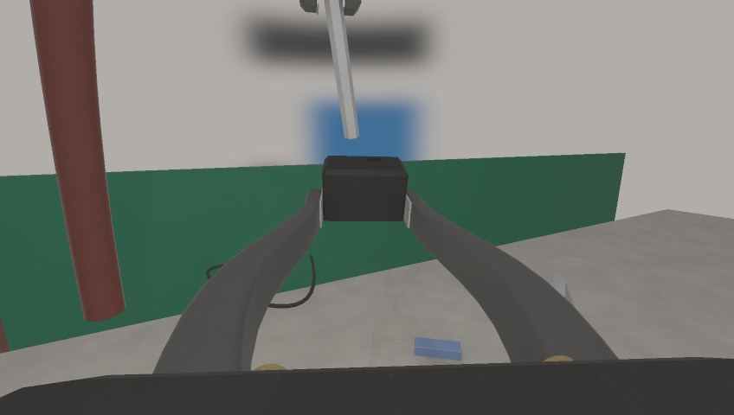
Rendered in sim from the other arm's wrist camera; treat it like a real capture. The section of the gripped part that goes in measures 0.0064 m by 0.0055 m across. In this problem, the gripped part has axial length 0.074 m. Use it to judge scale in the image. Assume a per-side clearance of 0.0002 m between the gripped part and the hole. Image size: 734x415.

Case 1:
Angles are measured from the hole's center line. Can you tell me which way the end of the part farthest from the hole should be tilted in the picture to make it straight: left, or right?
Right
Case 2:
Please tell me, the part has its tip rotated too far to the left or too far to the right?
Too far to the right.
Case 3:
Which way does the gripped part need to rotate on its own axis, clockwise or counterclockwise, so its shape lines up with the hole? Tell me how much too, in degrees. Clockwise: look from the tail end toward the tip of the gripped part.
Hard to tell from this view: probably between 19° clockwise and 13° counterclockwise. I'd look again from closer, or from another side.
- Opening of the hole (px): (374, 159)
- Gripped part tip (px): (352, 137)
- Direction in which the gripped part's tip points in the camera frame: [0.12, 0.89, 0.45]
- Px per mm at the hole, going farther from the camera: 0.8
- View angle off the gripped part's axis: 76°
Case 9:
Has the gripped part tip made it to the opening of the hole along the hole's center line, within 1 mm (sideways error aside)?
No
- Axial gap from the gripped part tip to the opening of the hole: 9 mm
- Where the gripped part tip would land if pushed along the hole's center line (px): (351, 158)
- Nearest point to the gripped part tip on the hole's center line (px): (375, 138)
